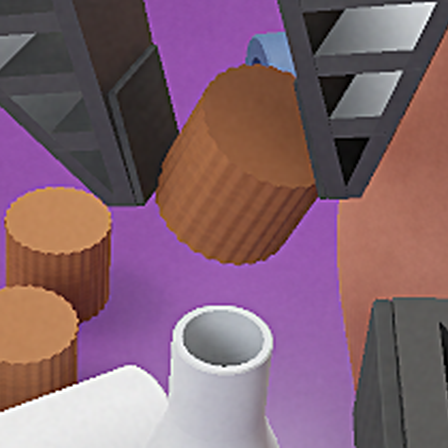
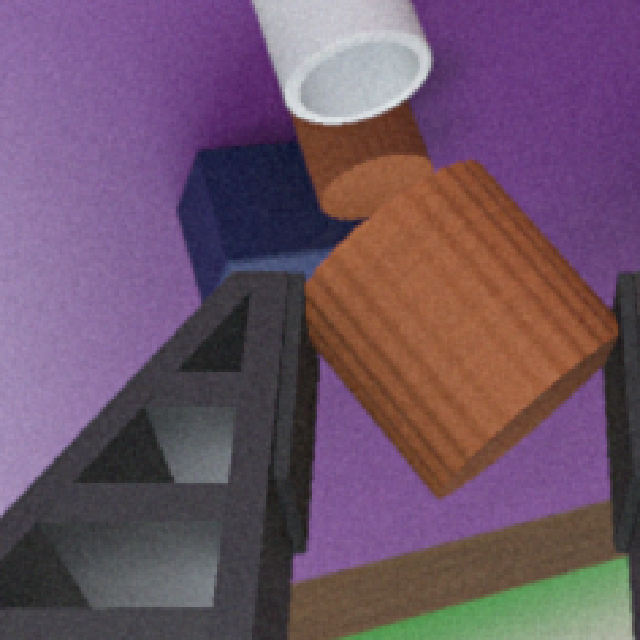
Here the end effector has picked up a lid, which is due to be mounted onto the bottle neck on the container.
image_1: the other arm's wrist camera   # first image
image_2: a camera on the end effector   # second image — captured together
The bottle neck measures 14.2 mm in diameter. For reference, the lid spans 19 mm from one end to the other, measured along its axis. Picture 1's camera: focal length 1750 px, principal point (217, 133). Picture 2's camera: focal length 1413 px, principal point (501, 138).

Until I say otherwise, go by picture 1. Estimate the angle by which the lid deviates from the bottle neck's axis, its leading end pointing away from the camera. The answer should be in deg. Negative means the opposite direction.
13
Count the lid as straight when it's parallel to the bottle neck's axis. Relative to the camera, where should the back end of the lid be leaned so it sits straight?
Away from the camera
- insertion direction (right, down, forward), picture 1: [-0.06, 0.80, 0.60]
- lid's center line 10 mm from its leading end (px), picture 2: (466, 334)
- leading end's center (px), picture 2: (388, 242)
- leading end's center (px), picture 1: (222, 203)
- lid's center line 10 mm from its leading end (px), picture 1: (250, 162)
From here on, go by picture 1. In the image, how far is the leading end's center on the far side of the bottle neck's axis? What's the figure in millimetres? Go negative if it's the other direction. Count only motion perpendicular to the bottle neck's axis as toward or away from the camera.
6.1
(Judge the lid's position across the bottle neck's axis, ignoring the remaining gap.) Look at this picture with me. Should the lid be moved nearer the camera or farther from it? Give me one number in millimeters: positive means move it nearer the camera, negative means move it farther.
+6.1 mm
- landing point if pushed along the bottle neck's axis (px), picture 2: (323, 56)
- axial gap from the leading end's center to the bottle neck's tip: 19.4 mm
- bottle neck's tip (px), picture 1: (223, 337)
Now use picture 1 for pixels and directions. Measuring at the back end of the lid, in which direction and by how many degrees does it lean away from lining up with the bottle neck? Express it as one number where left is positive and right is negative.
-19°
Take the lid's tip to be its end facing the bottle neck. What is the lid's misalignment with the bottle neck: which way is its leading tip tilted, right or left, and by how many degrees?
Left, 19 degrees
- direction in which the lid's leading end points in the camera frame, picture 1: [-0.36, 0.59, 0.72]
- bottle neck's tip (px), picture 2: (360, 80)
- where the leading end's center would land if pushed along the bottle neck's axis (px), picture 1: (214, 308)
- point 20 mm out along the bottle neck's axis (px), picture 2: (427, 266)
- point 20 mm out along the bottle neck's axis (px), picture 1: (232, 229)
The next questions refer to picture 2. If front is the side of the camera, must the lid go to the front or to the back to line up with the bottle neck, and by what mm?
To the back, 5.8 mm.
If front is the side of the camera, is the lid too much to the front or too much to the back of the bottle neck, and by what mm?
Too much to the front, 5.8 mm.
